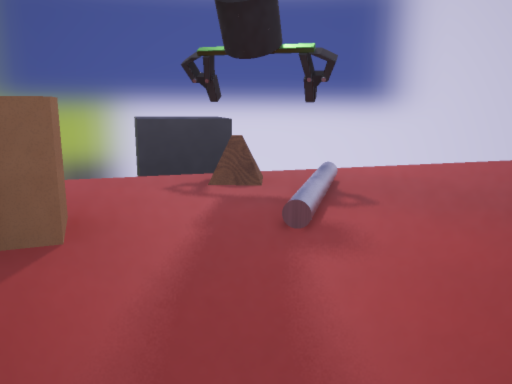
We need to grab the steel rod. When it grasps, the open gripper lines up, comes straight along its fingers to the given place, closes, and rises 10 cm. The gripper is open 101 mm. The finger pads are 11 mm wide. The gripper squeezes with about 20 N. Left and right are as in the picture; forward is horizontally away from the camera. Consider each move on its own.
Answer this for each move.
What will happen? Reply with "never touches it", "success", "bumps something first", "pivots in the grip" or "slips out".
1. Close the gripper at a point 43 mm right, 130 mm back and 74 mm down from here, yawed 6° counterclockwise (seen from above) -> success
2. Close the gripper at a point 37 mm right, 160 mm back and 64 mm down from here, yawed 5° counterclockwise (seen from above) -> slips out
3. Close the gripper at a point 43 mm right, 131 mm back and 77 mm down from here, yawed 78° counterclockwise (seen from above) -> bumps something first
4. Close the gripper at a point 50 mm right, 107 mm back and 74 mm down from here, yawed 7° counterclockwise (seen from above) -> success
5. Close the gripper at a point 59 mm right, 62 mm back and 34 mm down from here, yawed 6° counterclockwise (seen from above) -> never touches it
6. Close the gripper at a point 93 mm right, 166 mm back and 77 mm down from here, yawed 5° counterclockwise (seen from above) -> bumps something first
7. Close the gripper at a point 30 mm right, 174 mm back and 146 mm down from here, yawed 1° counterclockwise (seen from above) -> bumps something first
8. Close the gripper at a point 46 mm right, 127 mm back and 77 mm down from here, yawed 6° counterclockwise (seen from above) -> success
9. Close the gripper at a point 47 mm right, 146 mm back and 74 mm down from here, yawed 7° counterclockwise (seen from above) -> success
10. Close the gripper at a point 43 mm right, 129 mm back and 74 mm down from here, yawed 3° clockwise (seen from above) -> success
